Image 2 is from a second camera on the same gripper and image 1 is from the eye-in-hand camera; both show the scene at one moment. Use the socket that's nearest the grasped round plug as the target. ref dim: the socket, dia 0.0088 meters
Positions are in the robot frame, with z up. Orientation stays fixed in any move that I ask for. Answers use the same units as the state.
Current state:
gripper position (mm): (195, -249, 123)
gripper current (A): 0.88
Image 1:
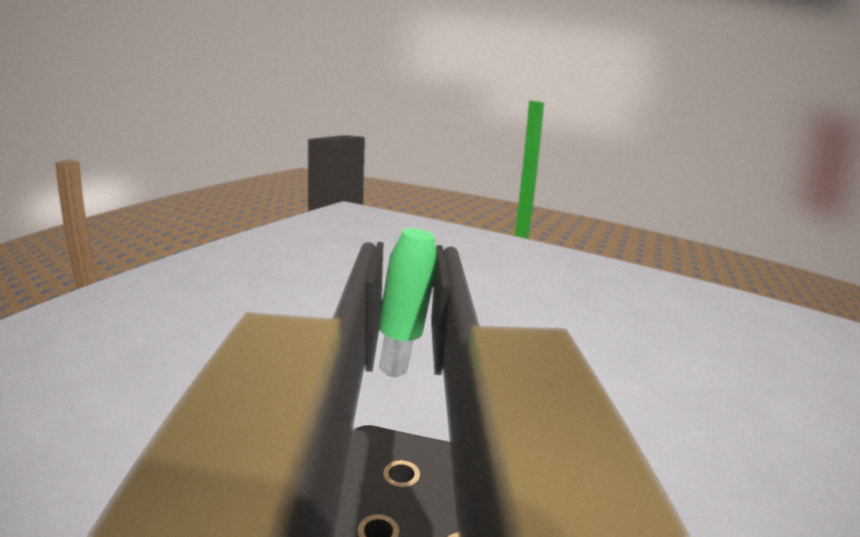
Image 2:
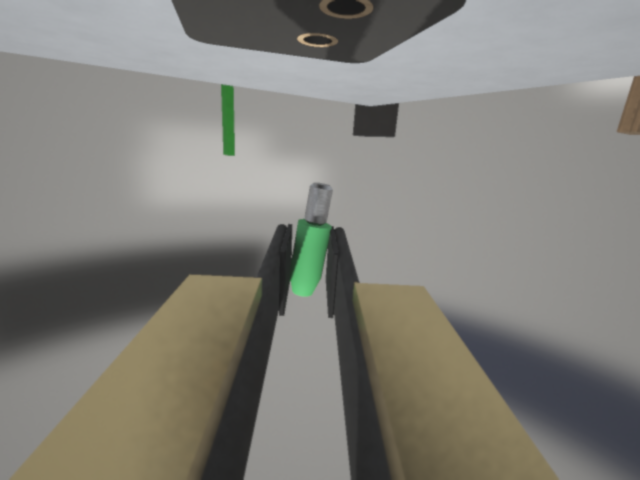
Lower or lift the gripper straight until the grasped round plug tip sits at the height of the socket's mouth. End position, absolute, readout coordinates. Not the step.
(195, -249, 80)

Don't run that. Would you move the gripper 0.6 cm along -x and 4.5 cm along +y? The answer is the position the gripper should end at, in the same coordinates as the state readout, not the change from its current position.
(189, -204, 123)
